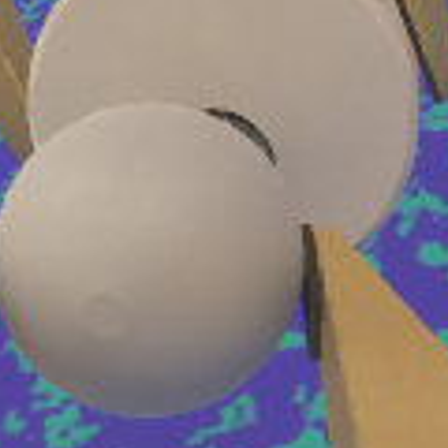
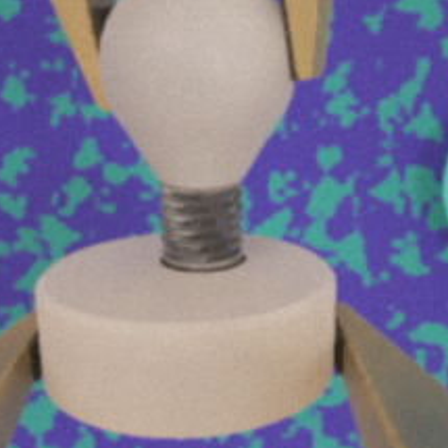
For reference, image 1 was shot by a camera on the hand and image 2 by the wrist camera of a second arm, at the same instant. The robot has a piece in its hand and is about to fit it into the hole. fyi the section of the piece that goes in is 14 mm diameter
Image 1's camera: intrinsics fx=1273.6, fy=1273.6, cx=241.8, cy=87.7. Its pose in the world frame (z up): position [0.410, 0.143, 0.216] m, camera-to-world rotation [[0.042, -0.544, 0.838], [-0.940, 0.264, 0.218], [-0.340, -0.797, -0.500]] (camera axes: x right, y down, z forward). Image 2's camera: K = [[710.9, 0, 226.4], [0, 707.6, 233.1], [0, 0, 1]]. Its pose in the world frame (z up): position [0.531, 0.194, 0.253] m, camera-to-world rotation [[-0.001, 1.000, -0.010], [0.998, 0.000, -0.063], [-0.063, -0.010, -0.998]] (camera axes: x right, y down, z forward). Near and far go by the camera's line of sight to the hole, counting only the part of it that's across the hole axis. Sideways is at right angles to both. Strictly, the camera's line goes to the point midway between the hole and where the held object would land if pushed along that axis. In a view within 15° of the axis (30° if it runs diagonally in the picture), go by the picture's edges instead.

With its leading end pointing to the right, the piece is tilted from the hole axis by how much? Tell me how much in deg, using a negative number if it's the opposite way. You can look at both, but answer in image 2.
0
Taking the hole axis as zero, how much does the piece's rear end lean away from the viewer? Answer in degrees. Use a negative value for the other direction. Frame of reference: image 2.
-6
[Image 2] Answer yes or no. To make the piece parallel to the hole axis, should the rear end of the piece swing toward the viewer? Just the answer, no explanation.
no
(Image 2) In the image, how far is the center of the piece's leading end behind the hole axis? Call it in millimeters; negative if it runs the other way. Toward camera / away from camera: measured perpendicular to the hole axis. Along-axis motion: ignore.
0
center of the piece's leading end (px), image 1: (215, 169)
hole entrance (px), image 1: (215, 166)
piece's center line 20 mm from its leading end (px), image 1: (177, 220)
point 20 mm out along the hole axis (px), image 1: (186, 233)
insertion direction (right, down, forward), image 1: [0.14, -0.30, 0.94]
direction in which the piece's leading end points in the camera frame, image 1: [0.18, -0.21, 0.96]
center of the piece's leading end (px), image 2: (202, 254)
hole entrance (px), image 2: (203, 259)
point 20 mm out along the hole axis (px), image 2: (200, 141)
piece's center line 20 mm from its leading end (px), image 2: (200, 139)
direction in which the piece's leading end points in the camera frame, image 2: [0.01, 0.93, 0.37]
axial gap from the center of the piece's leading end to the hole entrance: 1 mm
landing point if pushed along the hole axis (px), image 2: (202, 258)
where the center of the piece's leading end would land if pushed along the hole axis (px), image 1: (216, 167)
